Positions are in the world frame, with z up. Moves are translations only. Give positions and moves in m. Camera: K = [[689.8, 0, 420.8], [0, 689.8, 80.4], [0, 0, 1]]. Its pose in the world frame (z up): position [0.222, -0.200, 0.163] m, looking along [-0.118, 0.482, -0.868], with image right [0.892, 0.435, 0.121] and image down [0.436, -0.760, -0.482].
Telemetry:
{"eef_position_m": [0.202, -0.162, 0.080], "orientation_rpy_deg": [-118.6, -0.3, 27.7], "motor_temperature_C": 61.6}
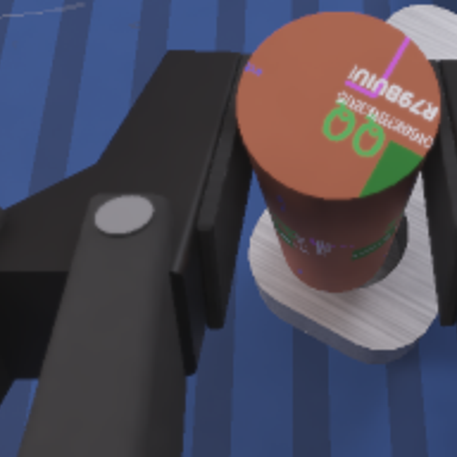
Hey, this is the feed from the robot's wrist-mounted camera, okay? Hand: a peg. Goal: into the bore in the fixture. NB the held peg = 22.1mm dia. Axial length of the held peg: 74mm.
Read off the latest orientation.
[-118.6, -0.3, 27.7]
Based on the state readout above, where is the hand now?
[0.202, -0.162, 0.080]
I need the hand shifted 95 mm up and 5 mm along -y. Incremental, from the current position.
[0.000, -0.005, 0.095]
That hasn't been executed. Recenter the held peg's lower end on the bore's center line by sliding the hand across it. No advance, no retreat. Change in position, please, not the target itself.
[0.002, 0.003, 0.000]
